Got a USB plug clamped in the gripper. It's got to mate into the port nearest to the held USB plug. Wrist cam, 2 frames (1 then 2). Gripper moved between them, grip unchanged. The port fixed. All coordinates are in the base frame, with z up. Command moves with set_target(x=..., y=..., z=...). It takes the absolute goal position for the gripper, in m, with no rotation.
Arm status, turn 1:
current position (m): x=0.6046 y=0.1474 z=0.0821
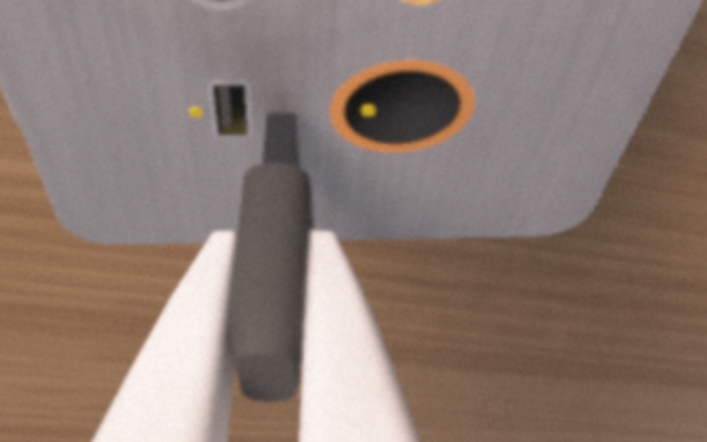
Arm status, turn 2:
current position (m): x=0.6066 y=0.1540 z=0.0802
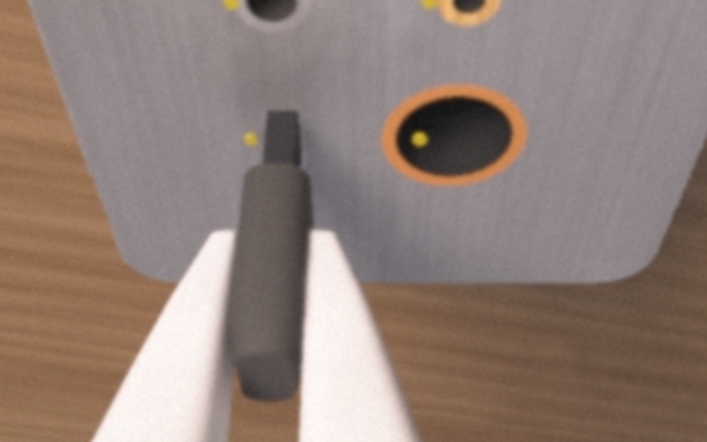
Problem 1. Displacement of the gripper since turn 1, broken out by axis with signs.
x=0.0020 y=0.0066 z=-0.0019

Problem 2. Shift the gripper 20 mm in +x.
set_target(x=0.6266, y=0.1540, z=0.0802)

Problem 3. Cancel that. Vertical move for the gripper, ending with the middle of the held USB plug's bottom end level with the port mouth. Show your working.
Now at x=0.6066 y=0.1540 z=0.0802
Move by x=0.0000 y=0.0000 z=-0.0002
x: 0.6066 + 0.0000 = 0.6066
y: 0.1540 + 0.0000 = 0.1540
z: 0.0802 - 0.0002 = 0.0800
So: set_target(x=0.6066, y=0.1540, z=0.0800)
